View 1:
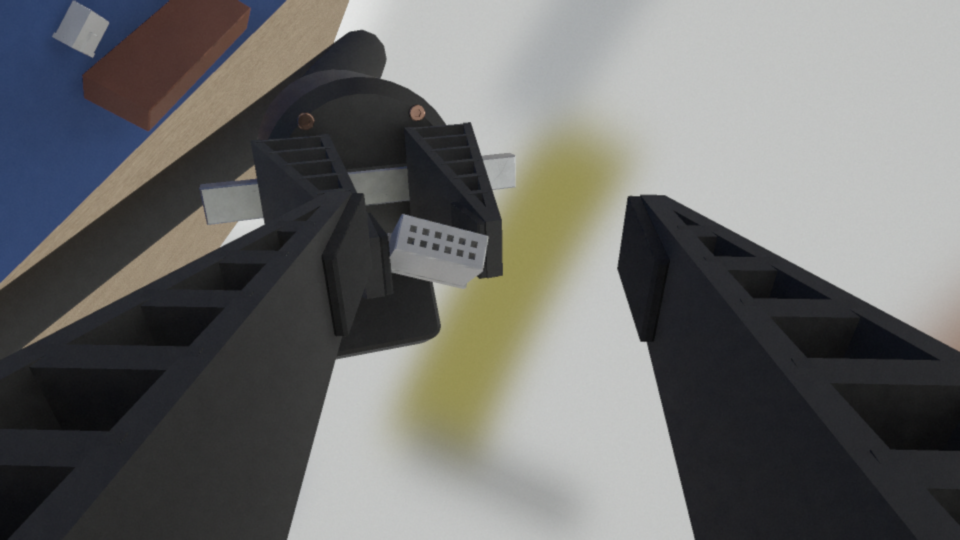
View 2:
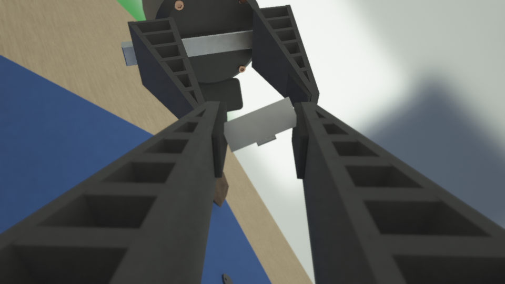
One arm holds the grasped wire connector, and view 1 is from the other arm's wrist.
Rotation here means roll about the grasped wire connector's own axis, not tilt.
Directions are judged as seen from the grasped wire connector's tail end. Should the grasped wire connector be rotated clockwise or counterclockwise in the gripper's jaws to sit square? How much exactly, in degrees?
23° clockwise
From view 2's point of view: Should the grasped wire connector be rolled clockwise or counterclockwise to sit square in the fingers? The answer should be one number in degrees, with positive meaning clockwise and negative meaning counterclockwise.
23
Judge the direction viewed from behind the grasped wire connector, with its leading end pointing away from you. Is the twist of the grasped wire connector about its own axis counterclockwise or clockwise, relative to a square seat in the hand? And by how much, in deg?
23° counterclockwise
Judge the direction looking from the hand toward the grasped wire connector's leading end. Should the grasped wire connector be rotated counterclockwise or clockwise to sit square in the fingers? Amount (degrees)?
23° clockwise
